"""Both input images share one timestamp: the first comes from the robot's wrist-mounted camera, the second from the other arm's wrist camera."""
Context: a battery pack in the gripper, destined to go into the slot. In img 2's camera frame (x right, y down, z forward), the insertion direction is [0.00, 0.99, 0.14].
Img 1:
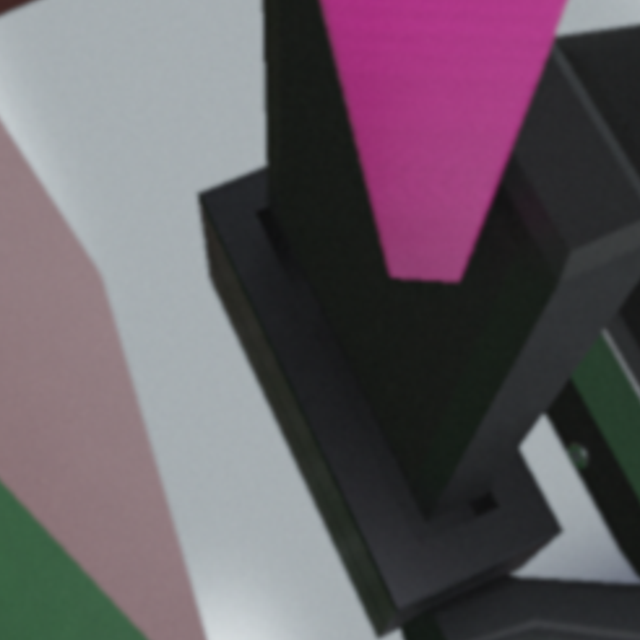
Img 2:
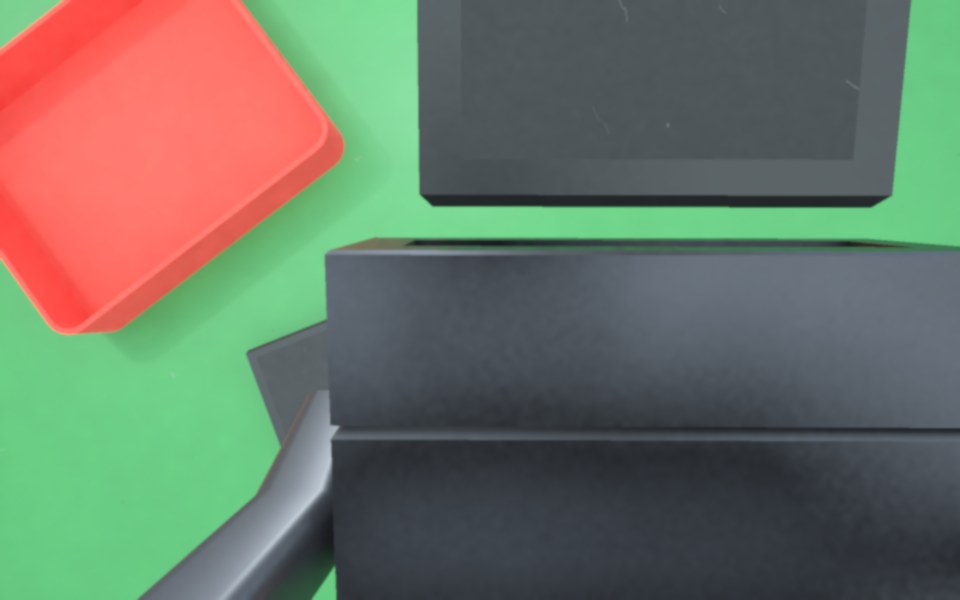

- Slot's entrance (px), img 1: (371, 352)
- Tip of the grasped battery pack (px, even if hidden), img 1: (371, 345)
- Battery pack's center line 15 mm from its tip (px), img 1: (379, 307)
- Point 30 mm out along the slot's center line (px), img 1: (387, 275)
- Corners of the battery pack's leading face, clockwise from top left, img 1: (279, 210), (319, 194), (471, 491), (429, 511)
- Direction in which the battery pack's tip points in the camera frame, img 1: [-0.04, 0.39, 0.92]
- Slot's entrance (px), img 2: (643, 243)
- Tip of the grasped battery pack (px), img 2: (643, 207)
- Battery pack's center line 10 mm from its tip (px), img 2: (647, 116)
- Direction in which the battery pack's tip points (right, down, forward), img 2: [0.00, 0.99, 0.14]
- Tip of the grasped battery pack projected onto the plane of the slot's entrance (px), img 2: (642, 243)
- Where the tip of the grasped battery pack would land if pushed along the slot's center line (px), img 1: (369, 354)
